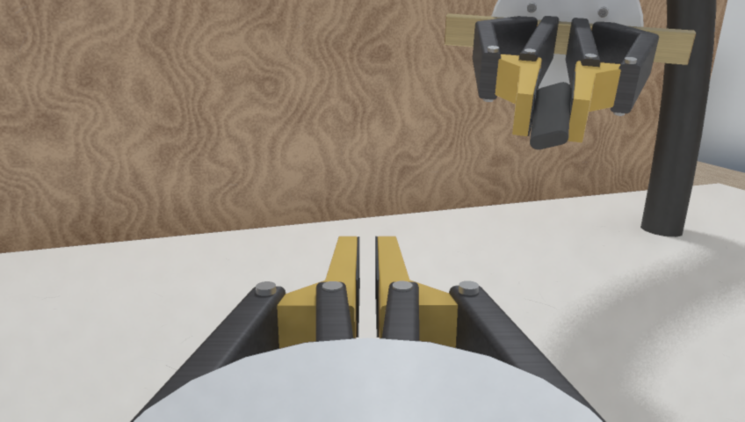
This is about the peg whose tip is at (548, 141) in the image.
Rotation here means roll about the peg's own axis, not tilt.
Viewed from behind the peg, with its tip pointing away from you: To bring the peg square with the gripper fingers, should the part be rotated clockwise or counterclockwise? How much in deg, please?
counterclockwise, 23°
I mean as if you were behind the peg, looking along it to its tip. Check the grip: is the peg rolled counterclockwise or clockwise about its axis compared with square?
clockwise
